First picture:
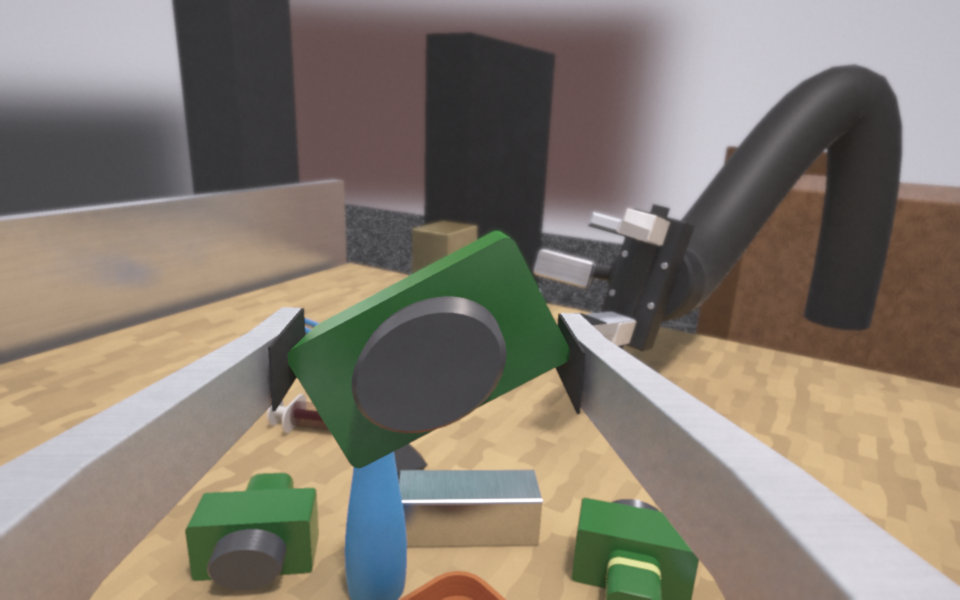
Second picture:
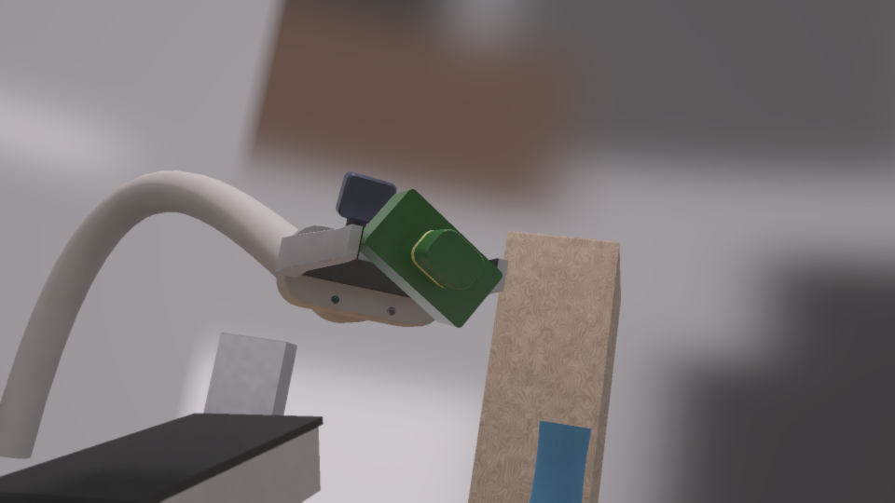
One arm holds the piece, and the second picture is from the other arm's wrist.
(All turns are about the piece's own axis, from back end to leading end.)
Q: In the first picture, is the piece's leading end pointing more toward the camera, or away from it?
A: away

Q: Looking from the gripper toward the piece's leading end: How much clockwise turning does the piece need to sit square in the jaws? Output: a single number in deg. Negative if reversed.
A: +29.4

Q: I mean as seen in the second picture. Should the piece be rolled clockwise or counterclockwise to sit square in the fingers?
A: counterclockwise

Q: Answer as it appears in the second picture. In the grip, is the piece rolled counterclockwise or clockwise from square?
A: clockwise

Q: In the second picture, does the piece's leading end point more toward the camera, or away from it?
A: toward

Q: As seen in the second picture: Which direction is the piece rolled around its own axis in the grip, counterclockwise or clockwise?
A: clockwise
